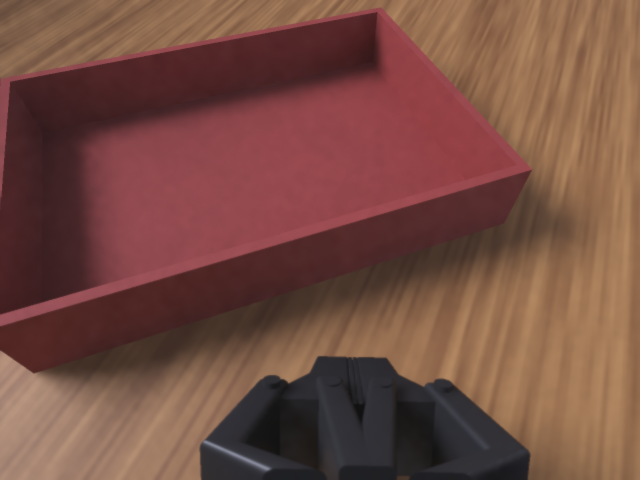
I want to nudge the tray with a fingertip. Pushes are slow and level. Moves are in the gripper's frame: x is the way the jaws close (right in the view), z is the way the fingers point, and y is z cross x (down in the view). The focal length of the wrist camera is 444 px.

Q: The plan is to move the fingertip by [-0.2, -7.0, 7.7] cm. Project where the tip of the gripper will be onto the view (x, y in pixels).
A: [343, 152]

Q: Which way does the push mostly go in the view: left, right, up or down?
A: up

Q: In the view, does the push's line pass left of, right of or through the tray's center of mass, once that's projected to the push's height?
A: Right of it

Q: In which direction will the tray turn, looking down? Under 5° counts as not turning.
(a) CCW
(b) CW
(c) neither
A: a
